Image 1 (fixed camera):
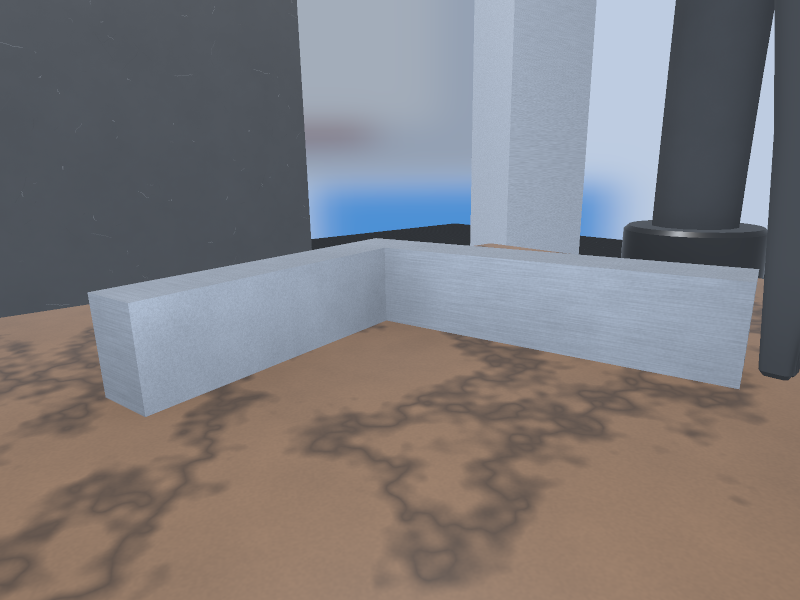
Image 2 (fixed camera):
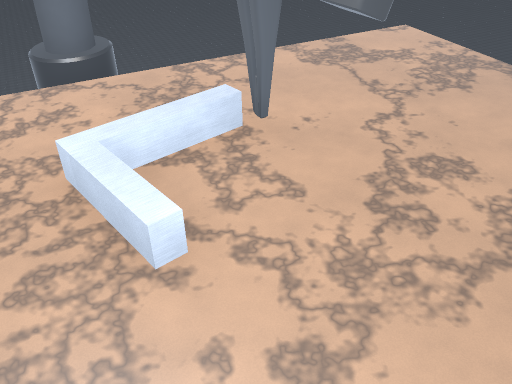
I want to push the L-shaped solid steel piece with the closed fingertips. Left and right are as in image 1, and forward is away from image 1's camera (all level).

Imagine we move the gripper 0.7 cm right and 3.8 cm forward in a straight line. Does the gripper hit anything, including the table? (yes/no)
yes
